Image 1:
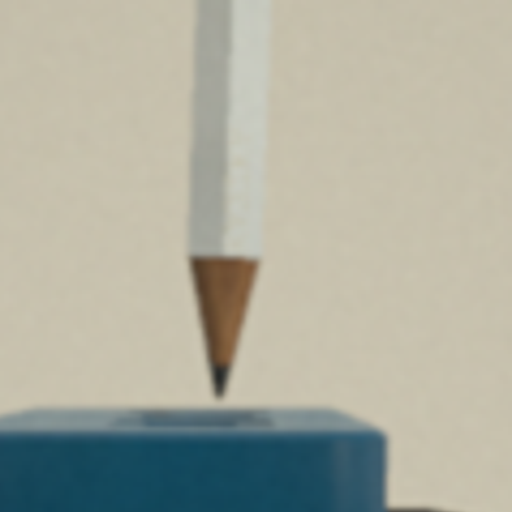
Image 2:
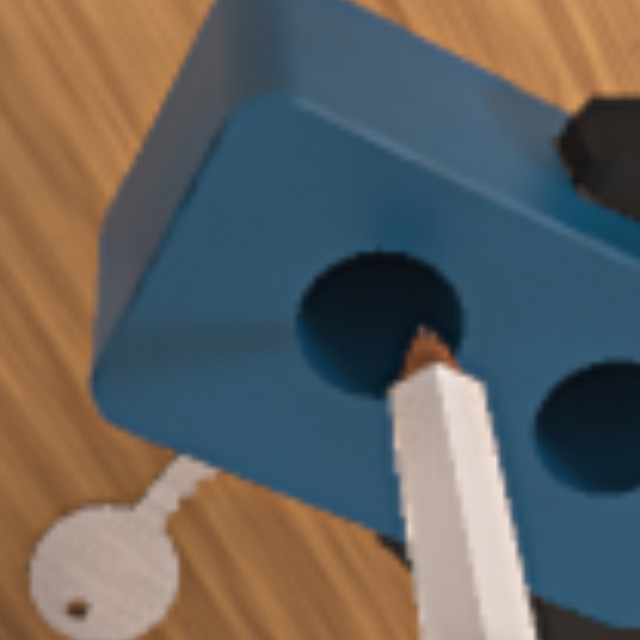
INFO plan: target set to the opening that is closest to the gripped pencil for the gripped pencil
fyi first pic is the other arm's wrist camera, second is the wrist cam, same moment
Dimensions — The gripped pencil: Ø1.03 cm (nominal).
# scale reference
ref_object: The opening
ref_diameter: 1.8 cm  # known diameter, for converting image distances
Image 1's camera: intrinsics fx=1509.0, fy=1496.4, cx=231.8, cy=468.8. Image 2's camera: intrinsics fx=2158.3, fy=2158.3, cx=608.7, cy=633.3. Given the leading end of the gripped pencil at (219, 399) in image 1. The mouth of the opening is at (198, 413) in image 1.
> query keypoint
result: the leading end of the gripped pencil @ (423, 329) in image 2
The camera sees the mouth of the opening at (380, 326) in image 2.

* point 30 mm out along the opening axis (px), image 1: (198, 170)
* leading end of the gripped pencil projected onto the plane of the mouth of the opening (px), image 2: (421, 320)
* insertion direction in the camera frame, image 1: [0.00, 1.00, 0.07]
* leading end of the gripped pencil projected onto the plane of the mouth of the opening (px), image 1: (219, 414)
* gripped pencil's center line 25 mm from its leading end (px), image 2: (444, 449)
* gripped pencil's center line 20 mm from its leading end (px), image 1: (225, 235)

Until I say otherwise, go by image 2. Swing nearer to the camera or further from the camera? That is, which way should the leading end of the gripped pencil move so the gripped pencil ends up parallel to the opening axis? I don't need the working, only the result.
nearer

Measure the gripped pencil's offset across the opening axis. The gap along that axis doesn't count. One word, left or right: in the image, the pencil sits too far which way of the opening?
right
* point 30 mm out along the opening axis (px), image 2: (401, 482)
